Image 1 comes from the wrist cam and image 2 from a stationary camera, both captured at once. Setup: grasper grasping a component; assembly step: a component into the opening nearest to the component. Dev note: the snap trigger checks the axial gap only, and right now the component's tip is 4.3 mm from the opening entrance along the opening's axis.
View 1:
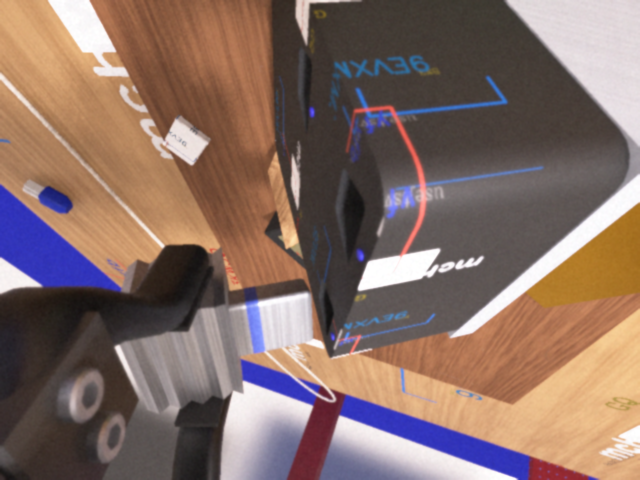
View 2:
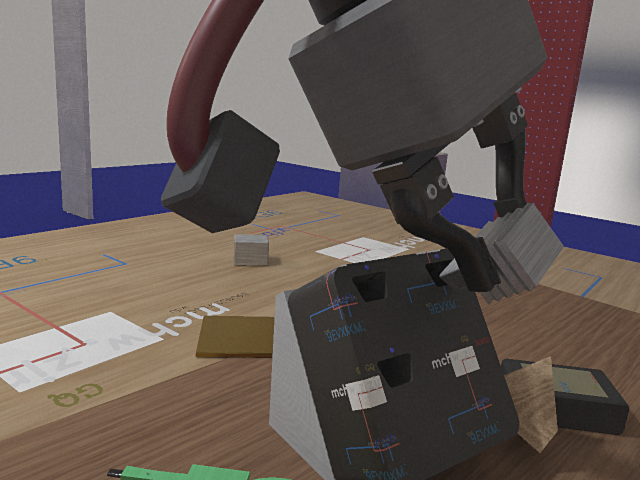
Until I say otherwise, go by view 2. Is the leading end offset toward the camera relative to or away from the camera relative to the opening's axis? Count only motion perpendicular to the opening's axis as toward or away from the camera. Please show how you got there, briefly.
View 2: leading end at (454, 274), opening at (442, 273)
View 1: leading end at (307, 305), opening at (325, 306)
Let g be the gap along the axis, d the offset away from view 2's camera, and s the offset downward in view 2
s ≈ 2.7 mm
In view 2 it looks 4.9 mm out along the axis: 0.74 g + 0.67 d = 4.9
In view 1 it looks 4.8 mm out along the axis: 0.98 g + 0.15 d + 0.08 s = 4.8
Solving: g = 4.3 mm, d = 2.6 mm
Final answer: Away
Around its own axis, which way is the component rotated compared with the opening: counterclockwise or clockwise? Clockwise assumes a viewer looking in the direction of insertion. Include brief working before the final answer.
Across its leading end, its midline runs from (448, 265) to (461, 283)
Matched to the opening, that would run from (451, 263) to (458, 285)
So it's rolled about 26° counterclockwise
Final answer: Counterclockwise
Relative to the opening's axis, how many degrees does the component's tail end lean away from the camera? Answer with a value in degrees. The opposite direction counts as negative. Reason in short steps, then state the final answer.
If it were straight, the component would be seen about 49° from end-on
It's seen about 48° from end-on
Its tail end leans 49 - 48 = 1° toward the camera, so its leading end points away from the camera
Final answer: -1
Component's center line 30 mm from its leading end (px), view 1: (199, 326)
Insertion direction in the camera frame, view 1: [0.97, -0.16, 0.19]
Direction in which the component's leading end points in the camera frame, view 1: [0.97, -0.15, 0.20]
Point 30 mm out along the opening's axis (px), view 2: (491, 253)
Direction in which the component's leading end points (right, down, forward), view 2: [-0.51, 0.32, 0.80]
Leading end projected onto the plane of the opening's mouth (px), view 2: (448, 277)
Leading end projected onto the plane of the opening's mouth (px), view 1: (322, 302)
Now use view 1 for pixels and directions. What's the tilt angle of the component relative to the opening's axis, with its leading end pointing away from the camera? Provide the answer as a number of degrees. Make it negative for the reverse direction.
0
